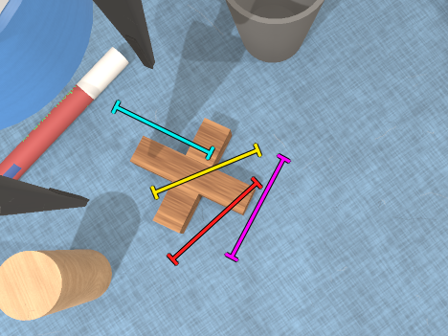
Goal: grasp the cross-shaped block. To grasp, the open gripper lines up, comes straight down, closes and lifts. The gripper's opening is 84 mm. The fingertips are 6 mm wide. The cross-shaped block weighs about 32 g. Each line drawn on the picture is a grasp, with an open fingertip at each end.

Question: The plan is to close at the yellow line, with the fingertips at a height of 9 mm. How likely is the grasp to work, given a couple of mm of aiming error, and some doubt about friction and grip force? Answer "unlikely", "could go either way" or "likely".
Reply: likely
